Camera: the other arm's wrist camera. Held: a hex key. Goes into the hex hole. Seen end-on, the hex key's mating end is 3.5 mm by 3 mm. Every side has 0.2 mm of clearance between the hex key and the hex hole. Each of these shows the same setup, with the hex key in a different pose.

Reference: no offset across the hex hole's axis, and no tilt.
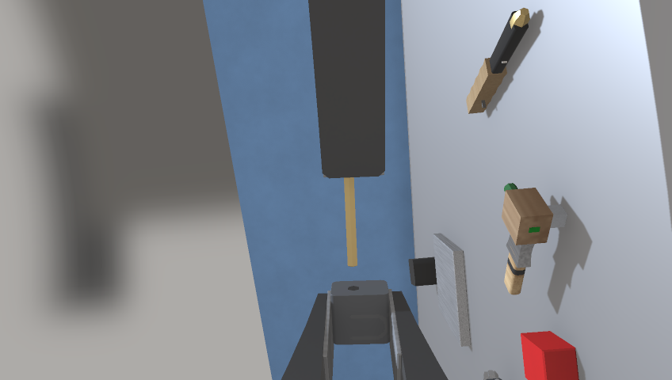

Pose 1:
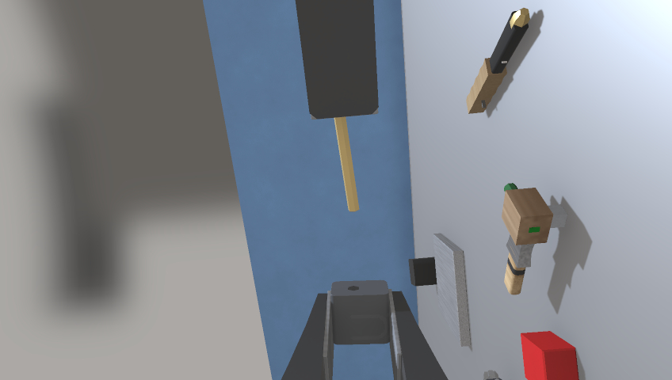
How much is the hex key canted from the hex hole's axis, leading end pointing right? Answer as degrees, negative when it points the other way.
6

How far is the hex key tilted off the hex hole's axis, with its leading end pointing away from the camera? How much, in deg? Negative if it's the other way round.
10

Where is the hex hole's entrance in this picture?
(353, 288)

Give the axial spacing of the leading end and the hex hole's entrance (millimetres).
25.3 mm

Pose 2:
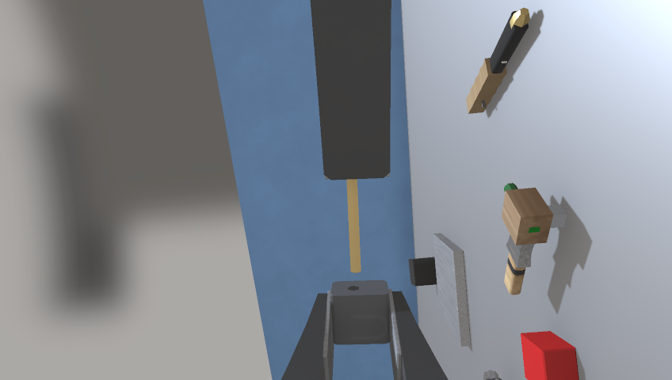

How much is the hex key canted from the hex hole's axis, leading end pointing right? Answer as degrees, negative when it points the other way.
0

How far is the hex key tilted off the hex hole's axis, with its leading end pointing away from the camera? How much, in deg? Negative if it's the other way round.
0

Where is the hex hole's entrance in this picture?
(353, 288)

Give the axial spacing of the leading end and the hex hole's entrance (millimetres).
8.0 mm

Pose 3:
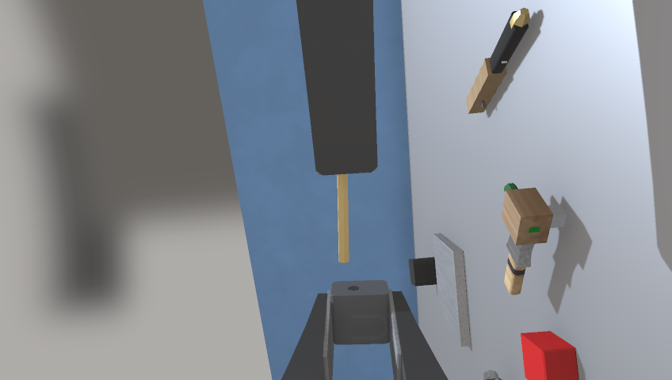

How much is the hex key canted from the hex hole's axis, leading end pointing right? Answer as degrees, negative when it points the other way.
-2

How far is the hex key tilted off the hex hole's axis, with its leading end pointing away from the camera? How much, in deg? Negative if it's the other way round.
-3

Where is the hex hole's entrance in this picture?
(353, 288)

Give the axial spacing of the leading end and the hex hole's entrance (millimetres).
8.6 mm

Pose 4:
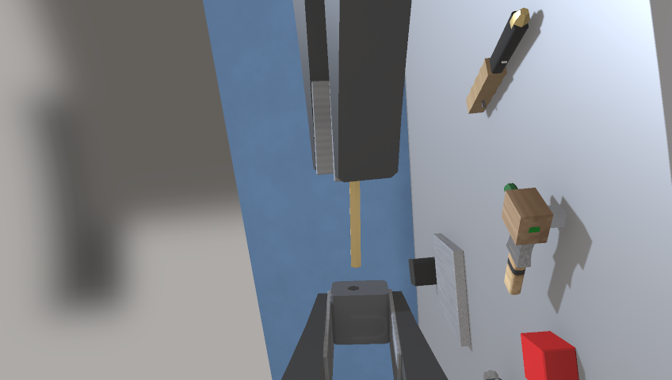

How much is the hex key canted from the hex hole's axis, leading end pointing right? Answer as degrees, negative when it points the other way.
-1

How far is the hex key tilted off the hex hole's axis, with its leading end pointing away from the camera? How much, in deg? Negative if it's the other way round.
6

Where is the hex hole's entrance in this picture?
(353, 288)

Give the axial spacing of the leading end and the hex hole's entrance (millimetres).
7.2 mm

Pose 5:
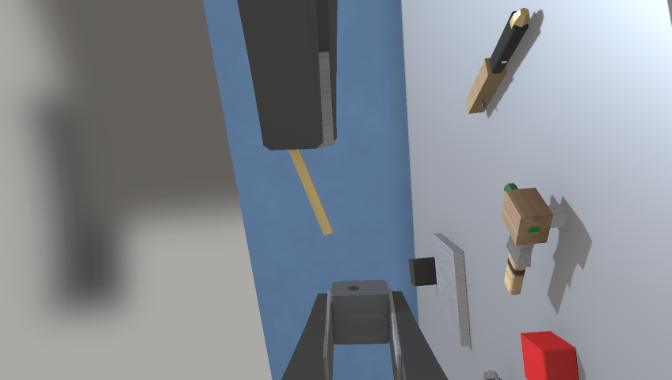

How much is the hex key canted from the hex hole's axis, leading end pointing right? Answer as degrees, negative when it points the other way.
20

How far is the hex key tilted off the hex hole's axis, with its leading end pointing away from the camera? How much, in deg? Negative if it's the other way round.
-8

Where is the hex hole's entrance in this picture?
(353, 288)

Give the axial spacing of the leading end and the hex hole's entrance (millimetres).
17.3 mm

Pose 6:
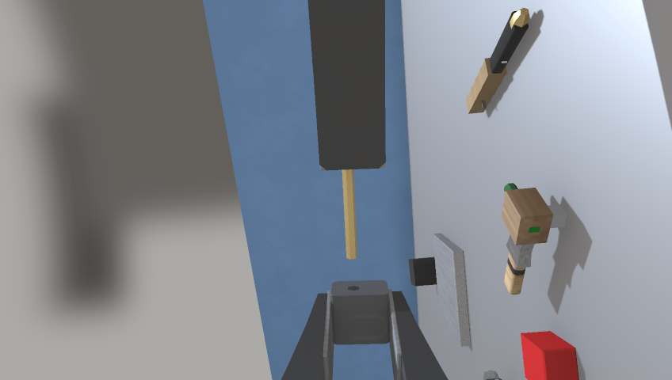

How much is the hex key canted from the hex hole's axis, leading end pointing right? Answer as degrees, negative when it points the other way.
0

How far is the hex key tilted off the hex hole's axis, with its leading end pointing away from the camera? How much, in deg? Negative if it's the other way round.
6

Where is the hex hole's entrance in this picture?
(353, 288)

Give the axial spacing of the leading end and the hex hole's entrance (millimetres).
10.0 mm

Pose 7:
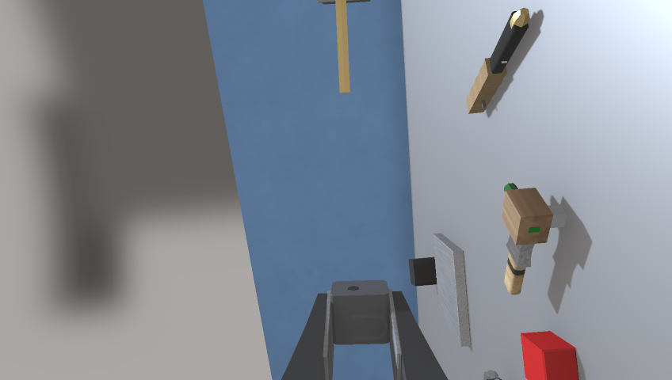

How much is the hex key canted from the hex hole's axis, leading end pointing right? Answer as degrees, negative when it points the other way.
0

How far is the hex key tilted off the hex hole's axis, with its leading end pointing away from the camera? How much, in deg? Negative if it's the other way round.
0

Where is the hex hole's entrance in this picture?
(353, 288)

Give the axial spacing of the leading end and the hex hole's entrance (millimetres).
60.0 mm
